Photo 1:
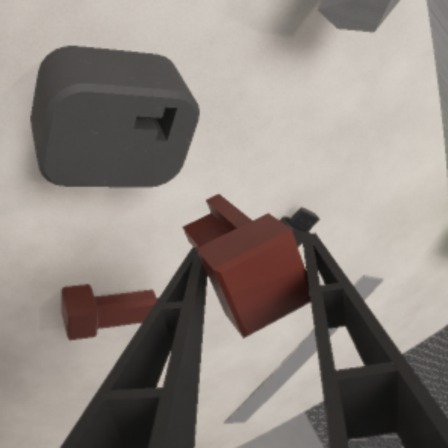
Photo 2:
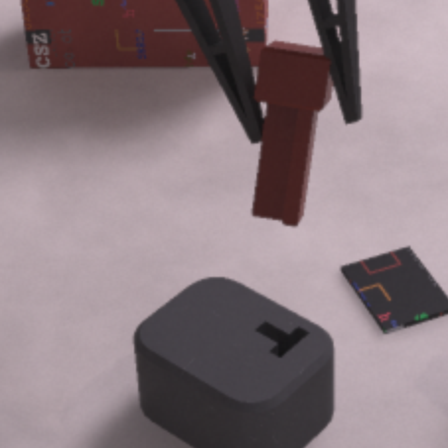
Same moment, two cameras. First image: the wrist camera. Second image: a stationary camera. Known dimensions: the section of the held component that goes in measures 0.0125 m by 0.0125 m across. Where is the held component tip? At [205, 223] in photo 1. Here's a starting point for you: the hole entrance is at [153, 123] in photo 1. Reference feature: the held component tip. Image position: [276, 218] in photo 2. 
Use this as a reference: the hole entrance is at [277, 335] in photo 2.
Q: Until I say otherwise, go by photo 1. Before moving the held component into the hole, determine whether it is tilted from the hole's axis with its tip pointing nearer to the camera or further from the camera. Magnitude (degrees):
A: 26 degrees further
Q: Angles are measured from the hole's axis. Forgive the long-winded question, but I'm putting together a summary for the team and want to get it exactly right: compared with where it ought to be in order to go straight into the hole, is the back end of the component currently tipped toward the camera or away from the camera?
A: Toward
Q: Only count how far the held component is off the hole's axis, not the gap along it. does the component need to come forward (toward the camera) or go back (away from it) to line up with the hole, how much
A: forward, 3 mm
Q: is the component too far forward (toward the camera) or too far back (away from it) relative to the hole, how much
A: too far back, 3 mm
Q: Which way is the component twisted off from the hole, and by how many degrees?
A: Counterclockwise, 30°
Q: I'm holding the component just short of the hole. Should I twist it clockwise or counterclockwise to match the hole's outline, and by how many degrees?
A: Clockwise, 30 degrees.
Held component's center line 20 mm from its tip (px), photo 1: [229, 247]
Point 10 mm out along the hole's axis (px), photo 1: [162, 142]
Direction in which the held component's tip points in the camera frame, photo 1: [-0.36, -0.21, 0.91]
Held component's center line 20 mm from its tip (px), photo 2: [287, 142]
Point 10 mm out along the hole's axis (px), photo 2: [276, 308]
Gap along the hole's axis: 44 mm
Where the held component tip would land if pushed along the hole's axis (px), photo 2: [279, 343]
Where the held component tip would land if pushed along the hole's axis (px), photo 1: [159, 129]
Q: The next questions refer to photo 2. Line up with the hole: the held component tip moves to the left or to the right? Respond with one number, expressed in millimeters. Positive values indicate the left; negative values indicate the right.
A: 1
